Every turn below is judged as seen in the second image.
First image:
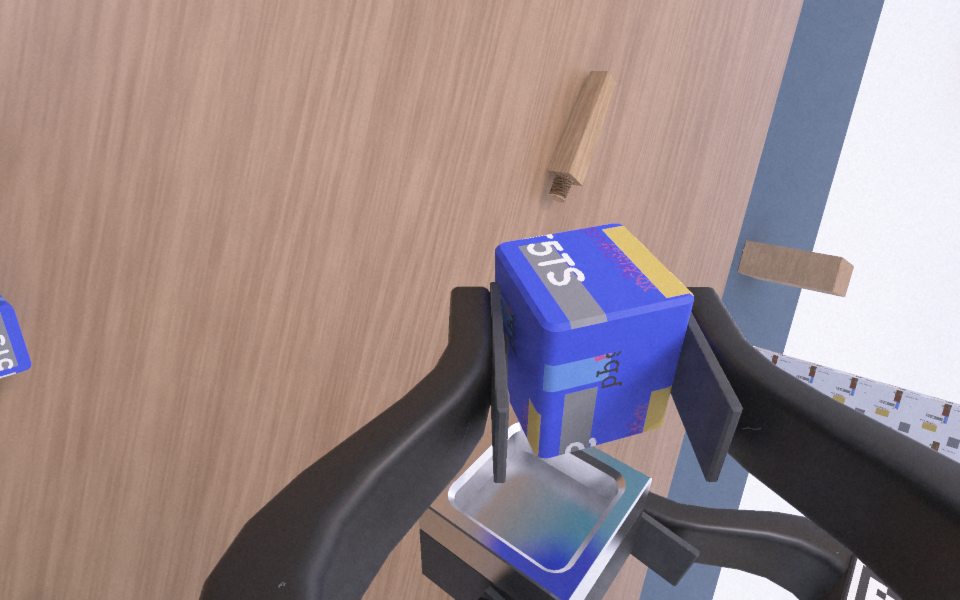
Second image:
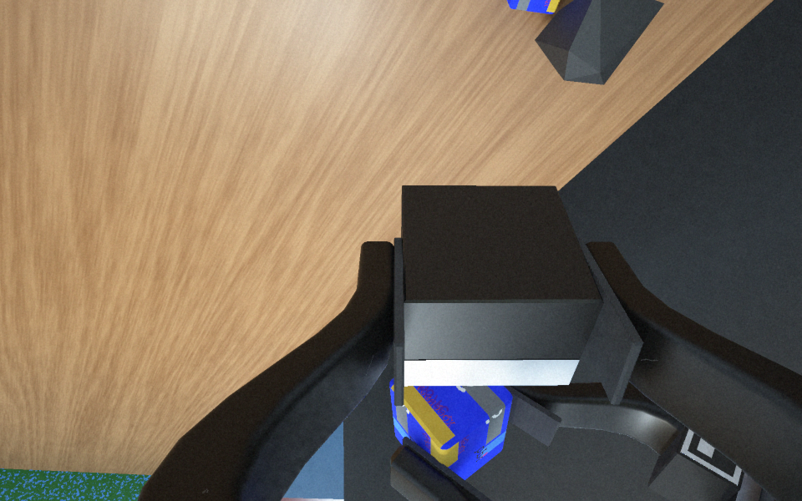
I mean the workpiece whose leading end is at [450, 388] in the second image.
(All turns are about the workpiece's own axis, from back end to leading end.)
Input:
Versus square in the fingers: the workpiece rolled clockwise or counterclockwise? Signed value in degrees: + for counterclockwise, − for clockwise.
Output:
-16.6
